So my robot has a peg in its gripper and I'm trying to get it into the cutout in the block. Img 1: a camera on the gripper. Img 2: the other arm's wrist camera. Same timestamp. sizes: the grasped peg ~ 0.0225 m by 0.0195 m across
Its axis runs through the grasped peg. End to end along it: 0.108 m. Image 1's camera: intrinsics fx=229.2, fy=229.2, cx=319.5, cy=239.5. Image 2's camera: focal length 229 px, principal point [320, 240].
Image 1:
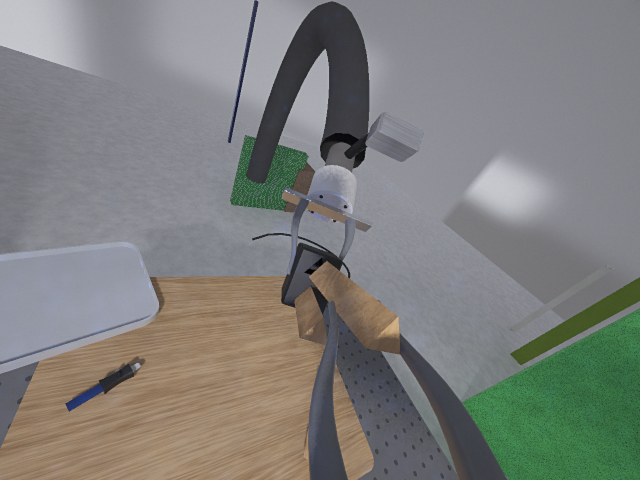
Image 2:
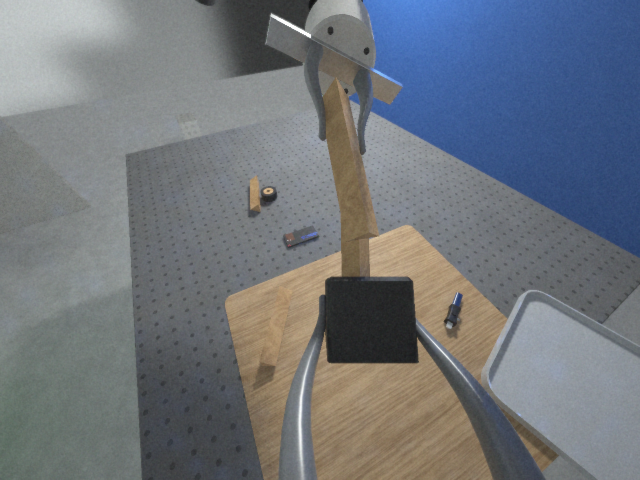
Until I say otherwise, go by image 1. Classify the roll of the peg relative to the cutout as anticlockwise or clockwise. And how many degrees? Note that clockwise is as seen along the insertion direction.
anticlockwise, 1 degree
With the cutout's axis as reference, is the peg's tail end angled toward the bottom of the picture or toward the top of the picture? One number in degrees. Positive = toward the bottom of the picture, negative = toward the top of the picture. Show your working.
Tip at [321, 273]
50 mm back along its center line: [343, 294]
If it were straight, that would be at [333, 290]
The difference has a component of 4.9 px toward the bottom of the picture
At about 1.32 px/mm, that's 4.9 / 1.32 = 3.7 mm
Its tail end leans asin(3.7 / 50) = 4° that way, so its tip points toward the top of the picture
So: 4
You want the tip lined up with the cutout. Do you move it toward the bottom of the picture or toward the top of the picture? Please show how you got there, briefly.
Tip at [321, 273], cutout at [317, 269]
Gap along the axis ≈ 25.0 mm
Pushed straight in, it lands at [317, 267]
Its miss has a component of 2.2 px toward the top of the picture
Scale that way ≈ 0.93 px/mm
Offset = 2.2 / 0.93 = 2.4 mm
So: down
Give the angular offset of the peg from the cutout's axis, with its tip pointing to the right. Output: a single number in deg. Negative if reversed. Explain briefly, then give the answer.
Tip at [321, 273]
50 mm back along its center line: [343, 294]
If it were straight, that would be at [333, 290]
The difference has a component of 9.9 px to the right
At about 1.33 px/mm, that's 9.9 / 1.33 = 7.4 mm
Its tail end leans asin(7.4 / 50) = 9° that way, so its tip points to the left
So: -9
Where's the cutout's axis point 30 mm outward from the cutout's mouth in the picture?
[322, 277]
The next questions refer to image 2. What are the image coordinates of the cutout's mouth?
[365, 277]
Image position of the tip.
[364, 237]
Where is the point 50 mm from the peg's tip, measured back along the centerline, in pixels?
[349, 165]
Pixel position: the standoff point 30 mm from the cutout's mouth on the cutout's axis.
[363, 230]
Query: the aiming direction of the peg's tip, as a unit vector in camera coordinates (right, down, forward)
[0.17, 0.97, -0.19]
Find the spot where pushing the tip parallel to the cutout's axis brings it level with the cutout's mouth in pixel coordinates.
[366, 277]
